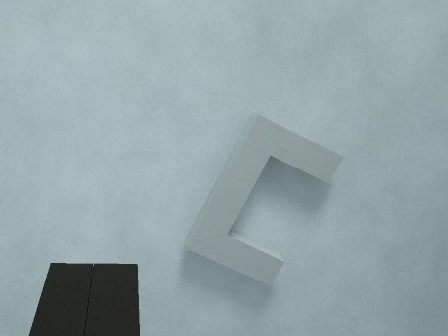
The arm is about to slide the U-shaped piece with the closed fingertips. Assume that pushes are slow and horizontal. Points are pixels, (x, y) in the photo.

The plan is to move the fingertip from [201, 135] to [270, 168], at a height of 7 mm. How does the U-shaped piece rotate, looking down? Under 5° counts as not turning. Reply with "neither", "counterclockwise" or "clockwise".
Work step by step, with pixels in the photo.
In the photo, it goes mostly right.
The center of mass is at [252, 195].
The push's line passes above the center of mass.
Pushing right, above the center of mass, turns it clockwise.
Answer: clockwise
